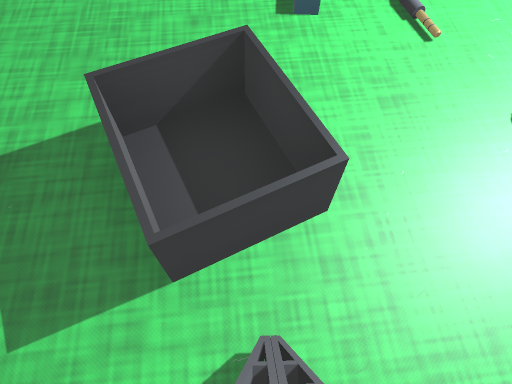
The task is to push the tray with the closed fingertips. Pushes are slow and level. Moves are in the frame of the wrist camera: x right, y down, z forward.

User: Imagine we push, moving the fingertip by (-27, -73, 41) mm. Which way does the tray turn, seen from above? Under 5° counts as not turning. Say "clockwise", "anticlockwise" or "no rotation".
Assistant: no rotation

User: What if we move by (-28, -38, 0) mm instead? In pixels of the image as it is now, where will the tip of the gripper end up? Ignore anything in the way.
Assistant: (209, 262)

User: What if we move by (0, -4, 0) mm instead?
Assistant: (270, 335)

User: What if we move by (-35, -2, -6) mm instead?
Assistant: (192, 343)
